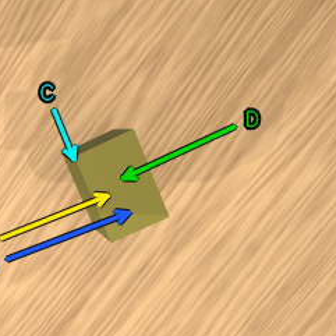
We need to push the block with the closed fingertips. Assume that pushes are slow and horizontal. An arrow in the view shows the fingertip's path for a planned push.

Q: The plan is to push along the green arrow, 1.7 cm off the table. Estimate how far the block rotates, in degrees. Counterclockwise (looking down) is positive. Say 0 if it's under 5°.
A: 0
